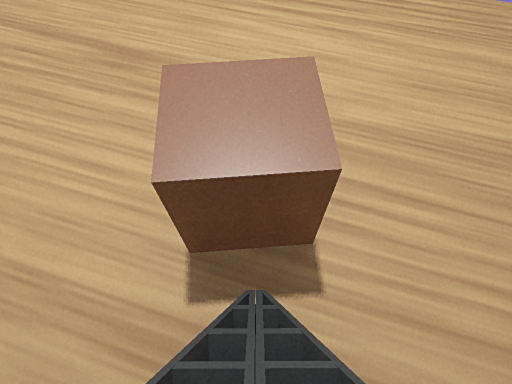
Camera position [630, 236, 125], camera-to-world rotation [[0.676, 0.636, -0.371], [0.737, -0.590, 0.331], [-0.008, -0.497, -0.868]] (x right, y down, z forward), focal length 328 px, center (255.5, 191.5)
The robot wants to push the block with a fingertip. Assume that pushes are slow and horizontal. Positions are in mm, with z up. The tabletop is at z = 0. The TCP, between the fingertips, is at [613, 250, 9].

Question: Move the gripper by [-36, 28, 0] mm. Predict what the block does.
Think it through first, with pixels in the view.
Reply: The push goes from [256, 306] to [246, 191].
In the view, it goes mostly up.
The center of mass is at [245, 164]. Projected to the push's height, it's at [247, 189].
The push's line passes through the center of mass.
Pushing up, through the center of mass, slides it with almost no turn.
Answer: It slides along with almost no turn.

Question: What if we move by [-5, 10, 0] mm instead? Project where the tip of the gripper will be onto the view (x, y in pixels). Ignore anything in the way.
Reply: [268, 275]

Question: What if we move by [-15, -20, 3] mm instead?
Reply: [181, 313]

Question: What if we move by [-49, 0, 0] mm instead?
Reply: [172, 211]
